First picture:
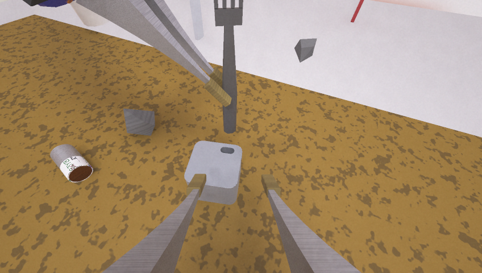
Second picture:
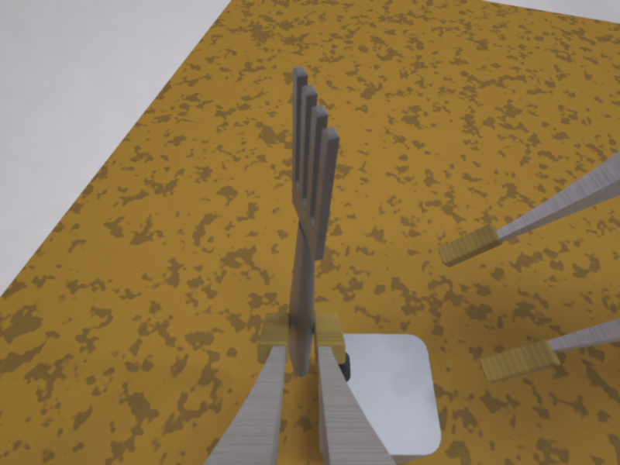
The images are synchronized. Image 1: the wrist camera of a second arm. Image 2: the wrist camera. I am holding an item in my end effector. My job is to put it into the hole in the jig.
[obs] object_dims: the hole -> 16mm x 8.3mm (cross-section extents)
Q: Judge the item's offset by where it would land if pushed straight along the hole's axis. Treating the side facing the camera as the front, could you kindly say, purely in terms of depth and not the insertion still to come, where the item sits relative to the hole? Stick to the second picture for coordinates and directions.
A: In front of it
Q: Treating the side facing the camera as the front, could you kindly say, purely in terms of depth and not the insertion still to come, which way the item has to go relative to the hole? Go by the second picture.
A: Toward the back
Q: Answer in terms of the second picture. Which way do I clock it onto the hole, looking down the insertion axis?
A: Clockwise
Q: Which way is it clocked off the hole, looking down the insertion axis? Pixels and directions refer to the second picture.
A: Counterclockwise
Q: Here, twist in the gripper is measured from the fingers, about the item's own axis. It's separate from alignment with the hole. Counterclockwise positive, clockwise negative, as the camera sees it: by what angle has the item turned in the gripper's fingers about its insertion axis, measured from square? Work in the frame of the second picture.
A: 18°
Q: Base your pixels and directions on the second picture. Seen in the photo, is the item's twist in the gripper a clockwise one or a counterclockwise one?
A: It's a counterclockwise twist.
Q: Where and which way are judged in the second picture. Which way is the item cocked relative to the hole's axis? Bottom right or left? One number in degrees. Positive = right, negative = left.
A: -1
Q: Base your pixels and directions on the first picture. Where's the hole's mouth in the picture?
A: [227, 150]
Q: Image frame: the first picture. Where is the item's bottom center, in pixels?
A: [229, 132]
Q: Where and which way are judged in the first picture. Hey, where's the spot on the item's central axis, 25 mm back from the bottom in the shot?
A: [229, 117]
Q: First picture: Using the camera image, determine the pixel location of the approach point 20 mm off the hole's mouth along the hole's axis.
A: [227, 139]
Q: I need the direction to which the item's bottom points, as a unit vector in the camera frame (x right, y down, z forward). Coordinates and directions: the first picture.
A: [-0.02, 0.61, 0.79]
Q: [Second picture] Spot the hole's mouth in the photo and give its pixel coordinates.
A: [342, 366]
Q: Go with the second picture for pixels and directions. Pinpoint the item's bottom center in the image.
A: [298, 363]
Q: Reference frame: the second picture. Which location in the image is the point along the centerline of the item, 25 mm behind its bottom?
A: [299, 347]
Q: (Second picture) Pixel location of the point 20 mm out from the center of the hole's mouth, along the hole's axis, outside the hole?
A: [346, 354]
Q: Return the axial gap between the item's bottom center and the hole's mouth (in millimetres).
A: 7
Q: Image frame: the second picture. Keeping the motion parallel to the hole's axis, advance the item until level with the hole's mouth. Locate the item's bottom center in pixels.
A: [298, 367]
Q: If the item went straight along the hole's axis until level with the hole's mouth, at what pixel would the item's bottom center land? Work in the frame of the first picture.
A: [230, 135]
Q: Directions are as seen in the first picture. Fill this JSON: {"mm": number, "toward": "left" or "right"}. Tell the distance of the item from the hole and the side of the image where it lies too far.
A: {"mm": 3, "toward": "right"}
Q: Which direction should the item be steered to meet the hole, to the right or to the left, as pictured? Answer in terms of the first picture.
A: It should be steered to the left.
